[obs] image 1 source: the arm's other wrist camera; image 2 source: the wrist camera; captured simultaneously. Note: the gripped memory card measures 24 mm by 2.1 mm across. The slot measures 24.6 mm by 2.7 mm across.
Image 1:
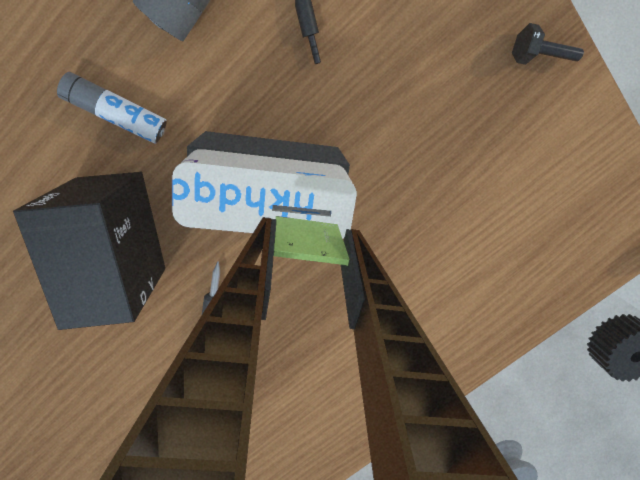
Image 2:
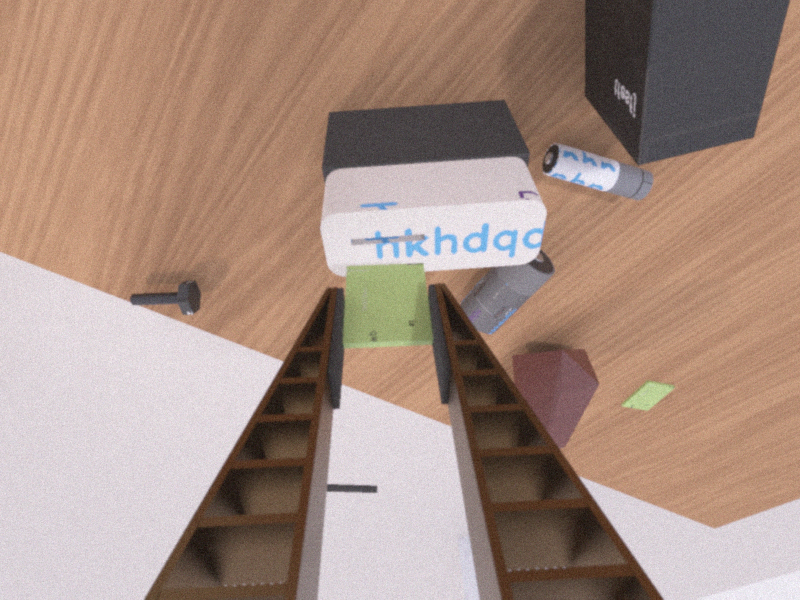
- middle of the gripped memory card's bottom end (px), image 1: (306, 222)
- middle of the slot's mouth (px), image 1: (302, 210)
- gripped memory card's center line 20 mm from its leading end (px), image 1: (309, 242)
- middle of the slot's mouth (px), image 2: (387, 239)
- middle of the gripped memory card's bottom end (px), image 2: (385, 266)
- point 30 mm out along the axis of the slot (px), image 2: (390, 303)
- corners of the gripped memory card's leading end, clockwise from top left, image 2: (346, 265), (423, 262), (423, 267), (347, 270)
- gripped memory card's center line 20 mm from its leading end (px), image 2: (387, 312)
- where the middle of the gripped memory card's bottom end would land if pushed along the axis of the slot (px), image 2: (384, 240)
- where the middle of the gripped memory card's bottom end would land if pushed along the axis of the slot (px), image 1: (304, 211)

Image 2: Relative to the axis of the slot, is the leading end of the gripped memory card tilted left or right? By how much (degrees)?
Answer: 0°

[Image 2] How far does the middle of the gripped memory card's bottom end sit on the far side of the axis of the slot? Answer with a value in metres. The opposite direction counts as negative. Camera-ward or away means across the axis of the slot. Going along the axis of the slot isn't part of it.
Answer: +0.0001

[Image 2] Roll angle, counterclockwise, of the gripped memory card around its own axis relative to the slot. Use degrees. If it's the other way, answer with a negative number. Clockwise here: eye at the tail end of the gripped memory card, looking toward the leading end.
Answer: -2

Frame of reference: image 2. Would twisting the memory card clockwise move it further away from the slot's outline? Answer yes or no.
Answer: Yes
